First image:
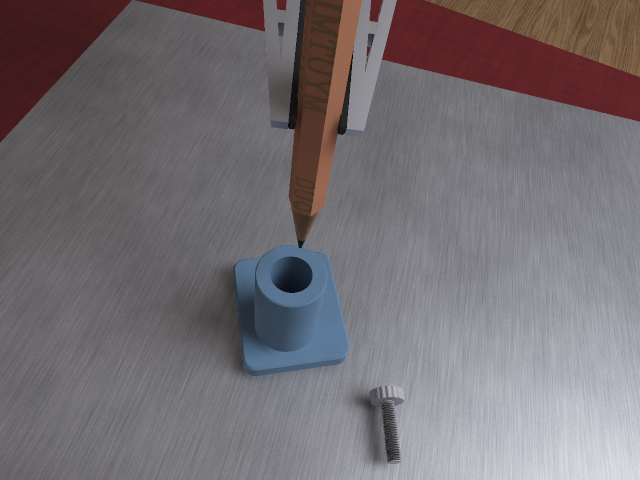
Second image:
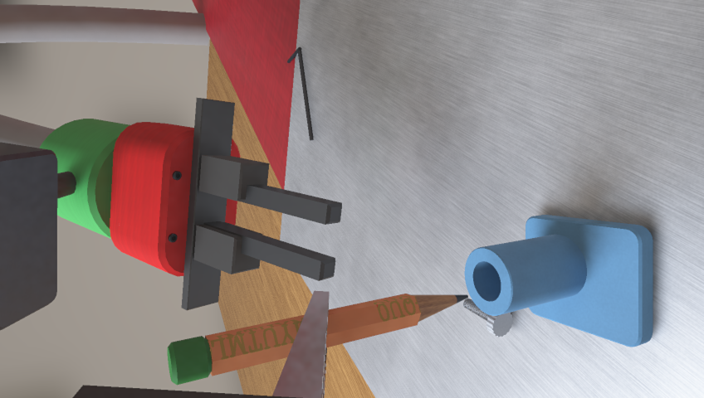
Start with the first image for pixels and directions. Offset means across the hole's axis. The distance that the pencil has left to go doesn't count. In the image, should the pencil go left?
Yes
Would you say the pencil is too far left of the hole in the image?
No
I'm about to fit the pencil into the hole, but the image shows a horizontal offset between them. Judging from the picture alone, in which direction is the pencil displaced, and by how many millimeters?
Right, 1.6 mm.
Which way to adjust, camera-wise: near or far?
Near.
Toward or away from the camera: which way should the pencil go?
Toward the camera
